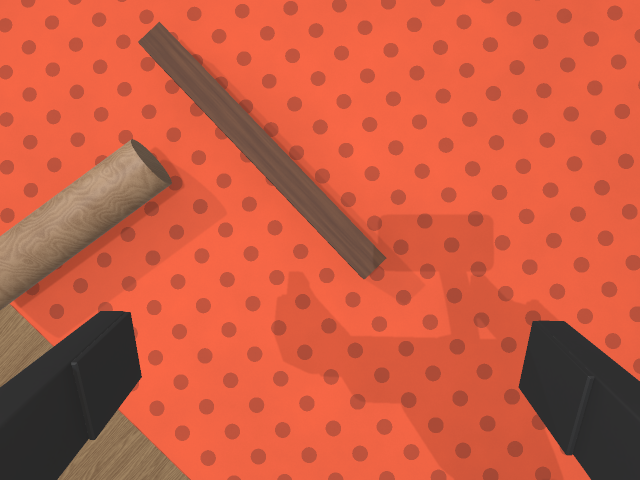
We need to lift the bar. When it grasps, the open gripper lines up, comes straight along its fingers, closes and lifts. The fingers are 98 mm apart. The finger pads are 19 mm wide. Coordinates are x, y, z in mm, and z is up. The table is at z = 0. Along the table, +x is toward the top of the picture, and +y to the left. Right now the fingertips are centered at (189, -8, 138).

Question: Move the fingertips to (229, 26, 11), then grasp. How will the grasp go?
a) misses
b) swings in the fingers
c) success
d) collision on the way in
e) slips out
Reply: d

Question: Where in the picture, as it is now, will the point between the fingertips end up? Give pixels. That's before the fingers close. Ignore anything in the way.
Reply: (273, 228)

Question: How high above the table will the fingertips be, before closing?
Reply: 11 mm
